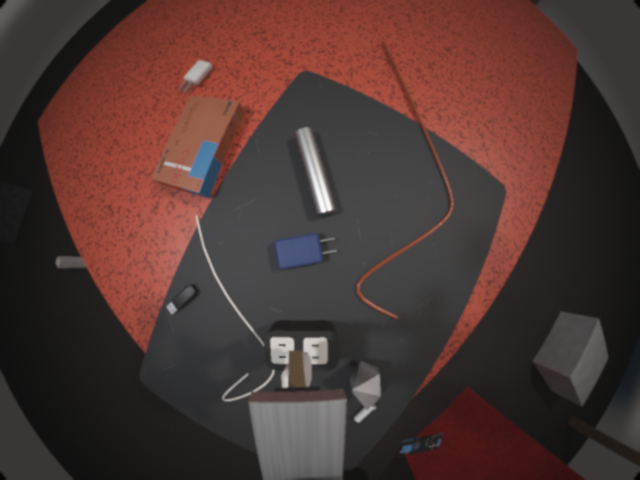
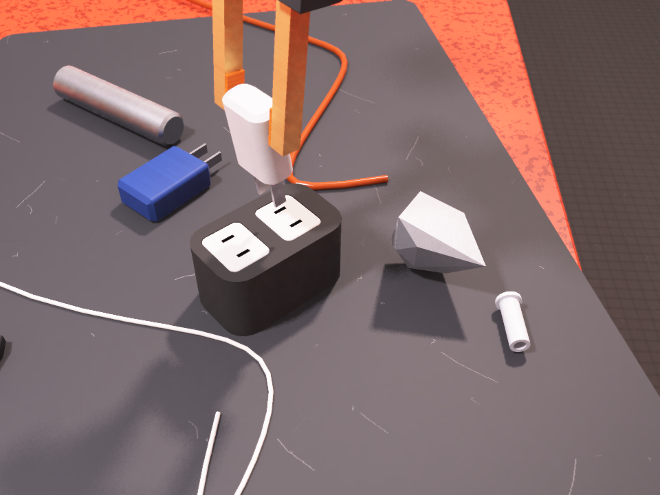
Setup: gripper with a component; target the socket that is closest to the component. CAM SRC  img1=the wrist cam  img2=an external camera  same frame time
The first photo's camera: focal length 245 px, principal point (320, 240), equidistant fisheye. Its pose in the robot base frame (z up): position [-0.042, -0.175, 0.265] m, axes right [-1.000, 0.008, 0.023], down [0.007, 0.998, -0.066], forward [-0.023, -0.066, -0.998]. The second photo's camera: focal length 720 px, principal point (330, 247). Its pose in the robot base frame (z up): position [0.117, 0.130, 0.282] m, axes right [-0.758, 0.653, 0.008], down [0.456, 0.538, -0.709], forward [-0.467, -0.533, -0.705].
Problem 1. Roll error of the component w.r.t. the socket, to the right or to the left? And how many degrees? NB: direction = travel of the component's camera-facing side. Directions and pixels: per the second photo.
0°
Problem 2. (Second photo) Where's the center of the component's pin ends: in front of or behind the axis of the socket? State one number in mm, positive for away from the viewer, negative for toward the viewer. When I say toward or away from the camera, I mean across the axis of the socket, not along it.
-5.7
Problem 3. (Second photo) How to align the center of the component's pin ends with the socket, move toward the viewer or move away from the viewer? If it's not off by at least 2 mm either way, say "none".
Away
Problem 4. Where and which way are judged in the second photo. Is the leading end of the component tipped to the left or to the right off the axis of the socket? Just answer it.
Right
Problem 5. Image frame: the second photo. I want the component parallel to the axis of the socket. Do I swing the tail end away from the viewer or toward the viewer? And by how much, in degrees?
Away, 2°
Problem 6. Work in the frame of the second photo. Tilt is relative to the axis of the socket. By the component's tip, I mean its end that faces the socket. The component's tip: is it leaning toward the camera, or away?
away
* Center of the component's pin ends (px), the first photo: (305, 359)
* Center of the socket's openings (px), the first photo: (315, 351)
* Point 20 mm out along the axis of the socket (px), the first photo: (315, 359)
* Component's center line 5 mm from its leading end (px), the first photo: (304, 361)
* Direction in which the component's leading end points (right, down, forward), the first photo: [0.09, 0.10, 0.99]
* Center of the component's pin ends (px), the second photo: (272, 197)
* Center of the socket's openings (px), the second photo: (287, 216)
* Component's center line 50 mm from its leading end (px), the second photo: (253, 112)
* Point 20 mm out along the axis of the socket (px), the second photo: (286, 185)
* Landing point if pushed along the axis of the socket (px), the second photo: (273, 225)
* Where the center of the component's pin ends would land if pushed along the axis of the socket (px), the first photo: (305, 351)
